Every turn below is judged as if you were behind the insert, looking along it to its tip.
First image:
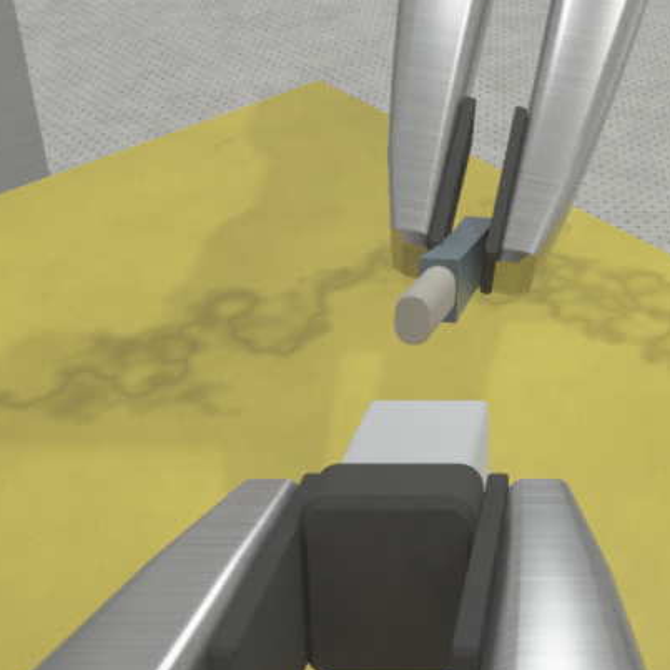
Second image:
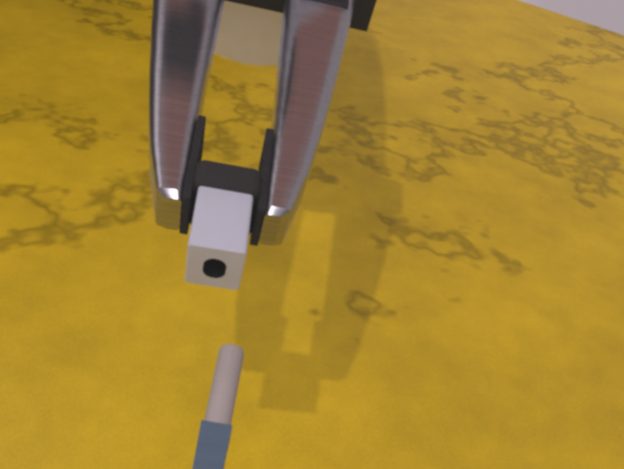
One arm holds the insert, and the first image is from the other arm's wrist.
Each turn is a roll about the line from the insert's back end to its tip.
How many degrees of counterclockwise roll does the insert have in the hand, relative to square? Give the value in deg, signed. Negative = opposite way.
-8
